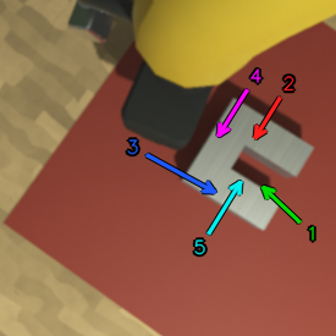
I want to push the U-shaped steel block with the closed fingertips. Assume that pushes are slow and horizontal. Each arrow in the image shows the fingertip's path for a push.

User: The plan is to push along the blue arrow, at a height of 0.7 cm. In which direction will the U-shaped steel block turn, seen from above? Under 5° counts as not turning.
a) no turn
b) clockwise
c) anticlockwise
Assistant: c
